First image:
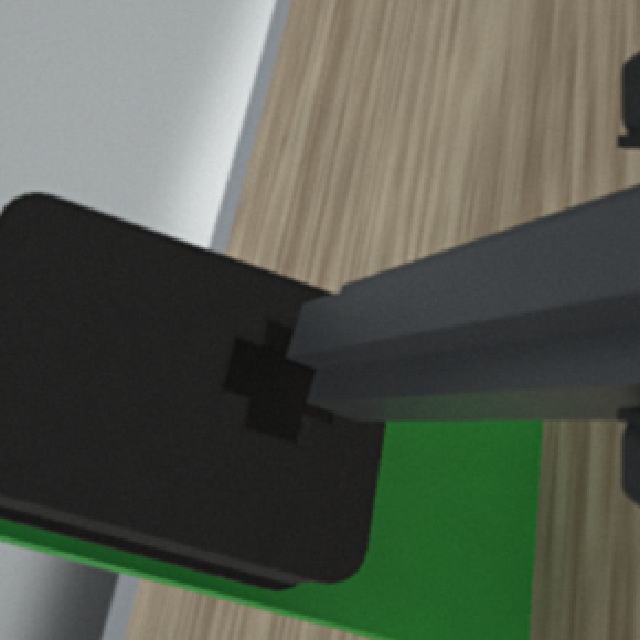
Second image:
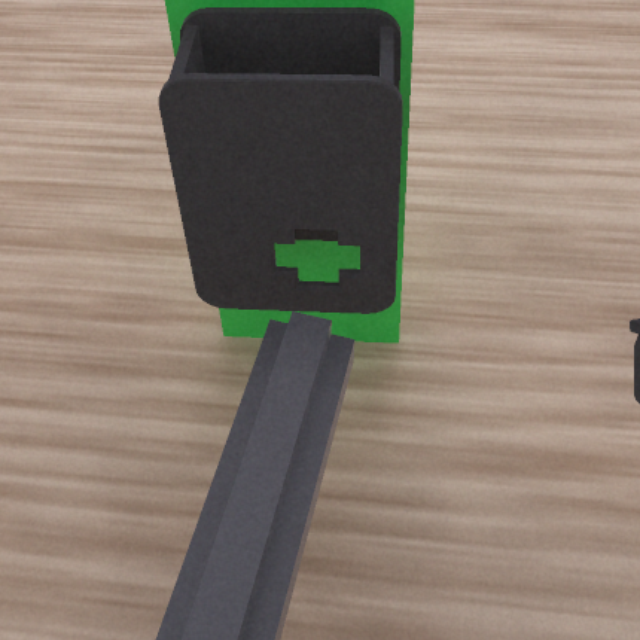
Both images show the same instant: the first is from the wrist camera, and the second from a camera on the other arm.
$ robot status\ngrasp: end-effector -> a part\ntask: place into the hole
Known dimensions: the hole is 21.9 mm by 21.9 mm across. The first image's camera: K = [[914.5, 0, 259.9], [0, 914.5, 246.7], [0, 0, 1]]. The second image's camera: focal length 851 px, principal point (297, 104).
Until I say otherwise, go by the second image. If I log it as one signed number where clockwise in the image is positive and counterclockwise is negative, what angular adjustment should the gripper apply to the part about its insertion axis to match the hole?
-2°
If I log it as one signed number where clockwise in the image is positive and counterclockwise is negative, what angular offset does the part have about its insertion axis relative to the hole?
2°
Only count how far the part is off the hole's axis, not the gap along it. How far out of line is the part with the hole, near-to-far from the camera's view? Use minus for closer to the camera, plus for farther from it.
+3 mm
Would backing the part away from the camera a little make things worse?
Yes
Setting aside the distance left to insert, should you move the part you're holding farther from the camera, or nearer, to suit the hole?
Nearer
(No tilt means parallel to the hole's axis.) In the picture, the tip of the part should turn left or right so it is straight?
left
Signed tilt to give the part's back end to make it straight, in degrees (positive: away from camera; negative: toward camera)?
-3°
